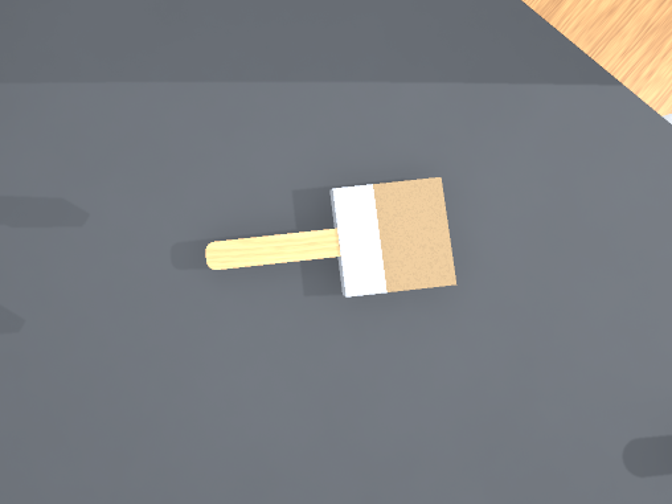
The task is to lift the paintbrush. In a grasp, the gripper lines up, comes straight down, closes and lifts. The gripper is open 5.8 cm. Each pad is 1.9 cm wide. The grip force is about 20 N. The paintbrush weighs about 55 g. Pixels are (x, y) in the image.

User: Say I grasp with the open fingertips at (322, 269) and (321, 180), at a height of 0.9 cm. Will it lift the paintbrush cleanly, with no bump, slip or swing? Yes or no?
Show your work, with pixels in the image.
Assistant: Way in: clear.
The fingers overlap it by 0.4 cm from their tips.
Width at the pads: 4.5 cm
Once gripped, the pads press on it about 5° from head-on.
Weight: about 55 g
Center of mass: (355, 240), 2.0 cm horizontally from the middle of where it's gripped
The pads can hold that.
Answer: Yes
